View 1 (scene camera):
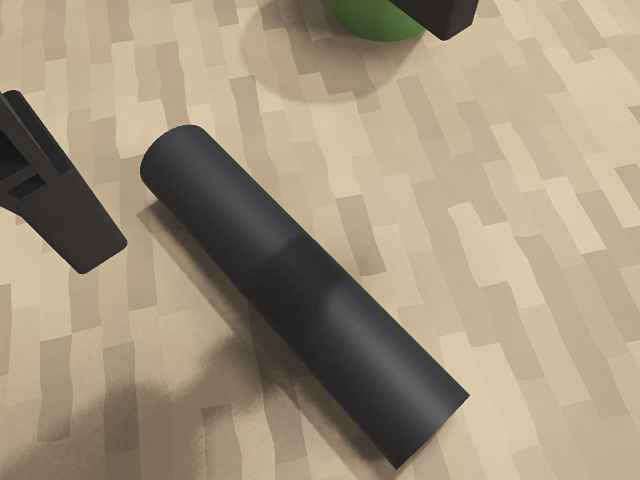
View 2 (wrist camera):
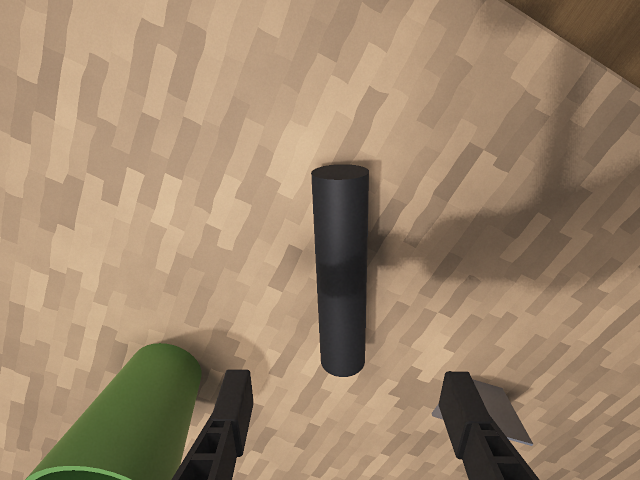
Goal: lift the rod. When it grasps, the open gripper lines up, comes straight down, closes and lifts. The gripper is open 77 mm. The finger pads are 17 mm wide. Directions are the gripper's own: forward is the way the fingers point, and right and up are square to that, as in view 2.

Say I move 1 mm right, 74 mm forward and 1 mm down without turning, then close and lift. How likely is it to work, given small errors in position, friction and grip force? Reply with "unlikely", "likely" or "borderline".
unlikely

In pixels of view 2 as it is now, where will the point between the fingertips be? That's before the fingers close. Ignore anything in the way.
(340, 288)

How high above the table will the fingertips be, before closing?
29 mm
